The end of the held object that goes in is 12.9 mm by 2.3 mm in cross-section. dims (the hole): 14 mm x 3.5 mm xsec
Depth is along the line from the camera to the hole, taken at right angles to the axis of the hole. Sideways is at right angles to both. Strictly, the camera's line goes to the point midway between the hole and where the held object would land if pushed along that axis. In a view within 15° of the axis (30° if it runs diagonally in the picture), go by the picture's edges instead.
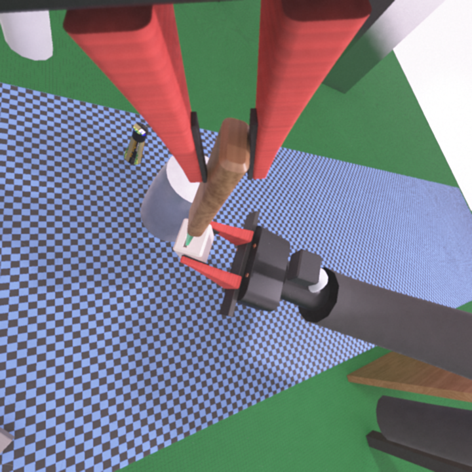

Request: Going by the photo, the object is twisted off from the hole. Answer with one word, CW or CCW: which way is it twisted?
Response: CCW
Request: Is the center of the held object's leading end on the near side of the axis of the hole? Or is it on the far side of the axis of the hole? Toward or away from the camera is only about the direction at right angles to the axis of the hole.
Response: near side
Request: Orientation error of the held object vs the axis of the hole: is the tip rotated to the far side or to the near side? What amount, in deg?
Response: far side, 14°
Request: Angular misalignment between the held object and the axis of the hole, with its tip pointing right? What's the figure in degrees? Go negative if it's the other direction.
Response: -13
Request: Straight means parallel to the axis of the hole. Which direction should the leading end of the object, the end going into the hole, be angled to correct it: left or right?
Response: right
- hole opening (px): (186, 240)
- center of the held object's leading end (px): (186, 240)
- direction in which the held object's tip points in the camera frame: [-0.29, 0.24, 0.93]
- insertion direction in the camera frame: [0.01, 0.34, 0.94]
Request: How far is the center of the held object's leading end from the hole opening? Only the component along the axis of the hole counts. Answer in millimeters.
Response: Hard to tell at this size: probably 25 to 50 mm. A closer look would settle it.
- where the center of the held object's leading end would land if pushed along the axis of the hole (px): (192, 250)
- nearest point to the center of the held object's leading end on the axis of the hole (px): (180, 228)
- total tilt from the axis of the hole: 19°
